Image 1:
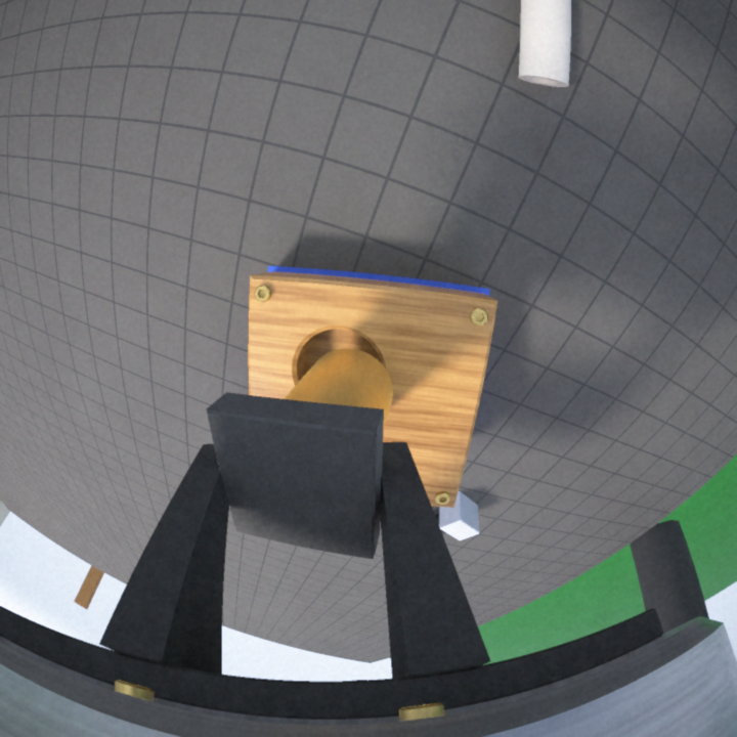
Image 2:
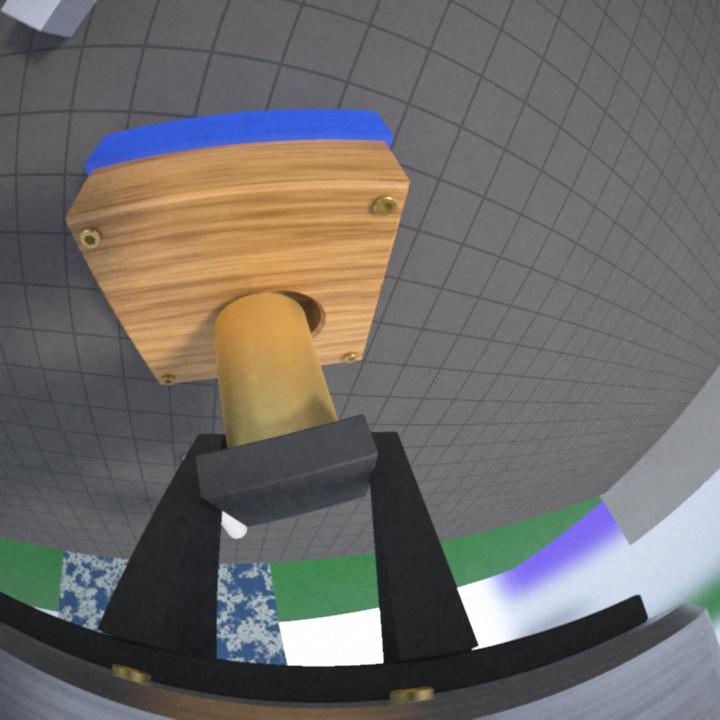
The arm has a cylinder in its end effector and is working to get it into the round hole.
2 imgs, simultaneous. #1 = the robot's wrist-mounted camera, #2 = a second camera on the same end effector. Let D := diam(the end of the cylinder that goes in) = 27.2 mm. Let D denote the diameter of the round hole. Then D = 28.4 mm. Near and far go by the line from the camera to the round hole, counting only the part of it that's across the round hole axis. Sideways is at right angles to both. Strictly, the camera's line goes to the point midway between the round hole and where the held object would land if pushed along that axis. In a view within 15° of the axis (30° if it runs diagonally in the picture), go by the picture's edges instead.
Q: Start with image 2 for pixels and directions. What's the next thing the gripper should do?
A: Swing the cylinder's tail end 4.6° to the left and 4.9° further from the camera, pivoting on its leading end. Shift the cylinder 5 mm to the right and 4 mm further from the camera. Then slide it straight in.
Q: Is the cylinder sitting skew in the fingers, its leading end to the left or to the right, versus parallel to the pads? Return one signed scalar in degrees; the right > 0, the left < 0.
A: -14.8
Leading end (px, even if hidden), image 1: [351, 387]
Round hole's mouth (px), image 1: [338, 373]
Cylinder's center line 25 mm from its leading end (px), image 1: [329, 426]
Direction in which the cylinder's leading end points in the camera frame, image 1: [0.19, -0.36, 0.91]
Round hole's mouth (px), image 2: [275, 325]
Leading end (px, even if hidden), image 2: [259, 323]
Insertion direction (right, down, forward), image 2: [-0.22, -0.85, 0.48]
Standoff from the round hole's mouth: 2 mm
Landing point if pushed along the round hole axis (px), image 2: [258, 319]
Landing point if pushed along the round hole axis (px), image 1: [352, 385]
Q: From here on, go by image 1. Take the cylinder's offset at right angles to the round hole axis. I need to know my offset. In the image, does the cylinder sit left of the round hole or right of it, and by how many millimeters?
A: Right of it, 6 mm
